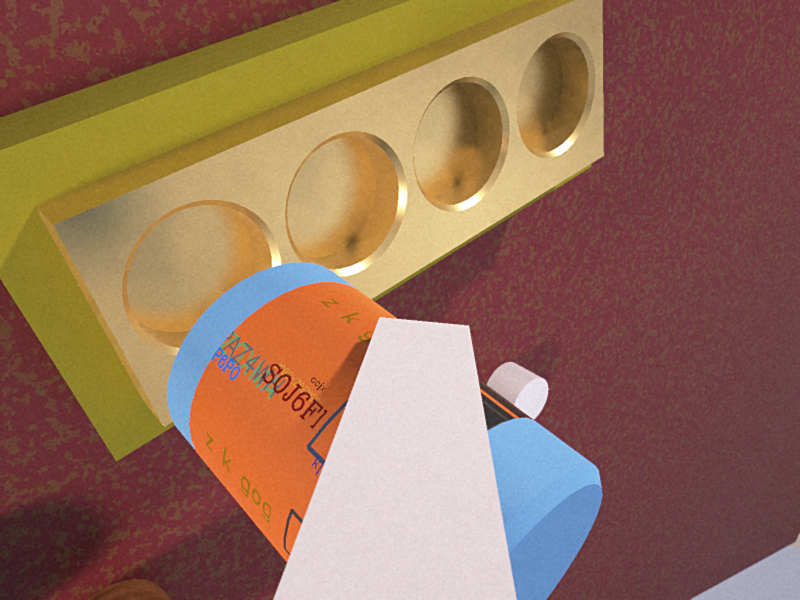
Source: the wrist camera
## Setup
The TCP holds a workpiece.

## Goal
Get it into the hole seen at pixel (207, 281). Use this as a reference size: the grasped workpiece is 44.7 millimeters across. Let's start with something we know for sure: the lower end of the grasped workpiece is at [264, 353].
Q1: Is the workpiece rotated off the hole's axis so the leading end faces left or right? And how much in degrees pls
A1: 4° left
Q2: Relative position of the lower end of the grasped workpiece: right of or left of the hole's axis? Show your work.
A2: Leading end at [264, 353], hole at [207, 281]
Gap along the axis ≈ 67.1 mm
Pushed straight in, it lands at [148, 258]
Its miss has a component of 54.9 px left
Scale that way ≈ 3.43 px/mm
Offset = 54.9 / 3.43 = 16.0 mm
=> left
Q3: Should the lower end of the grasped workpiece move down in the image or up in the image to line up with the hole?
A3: down
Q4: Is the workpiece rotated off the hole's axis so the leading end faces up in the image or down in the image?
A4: up
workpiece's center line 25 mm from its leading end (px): [338, 424]
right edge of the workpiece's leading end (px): [340, 321]
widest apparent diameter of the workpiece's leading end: 200 px
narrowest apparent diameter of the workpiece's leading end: 127 px
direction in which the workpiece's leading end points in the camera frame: [-0.68, -0.48, 0.56]
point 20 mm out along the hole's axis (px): [237, 304]
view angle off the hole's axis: 31°
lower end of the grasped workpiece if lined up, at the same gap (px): [330, 374]
